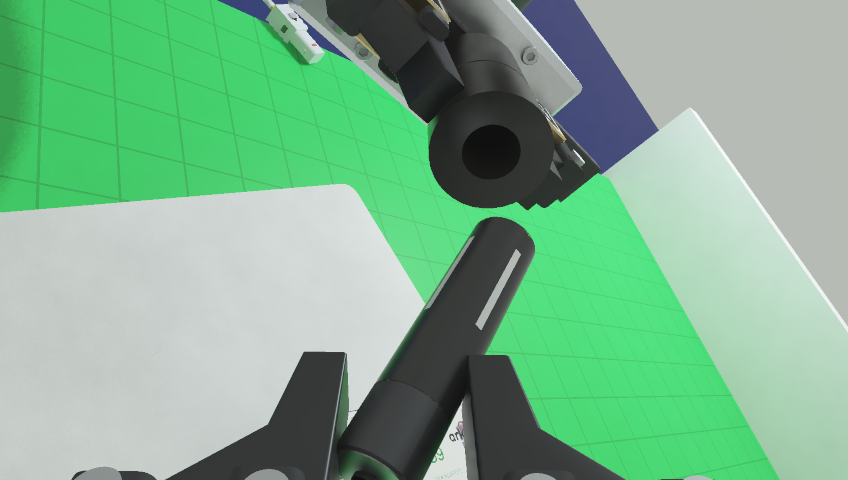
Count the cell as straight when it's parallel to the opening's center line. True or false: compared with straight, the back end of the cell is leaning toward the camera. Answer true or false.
false
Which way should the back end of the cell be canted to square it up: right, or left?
It should be canted right.
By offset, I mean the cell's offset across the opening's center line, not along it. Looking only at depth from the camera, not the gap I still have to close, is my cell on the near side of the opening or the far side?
It's on the far side.
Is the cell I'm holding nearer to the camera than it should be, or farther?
It's farther than it should be.
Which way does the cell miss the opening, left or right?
left
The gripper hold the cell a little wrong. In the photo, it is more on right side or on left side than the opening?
Left side
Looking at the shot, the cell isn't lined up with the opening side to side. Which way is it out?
Left
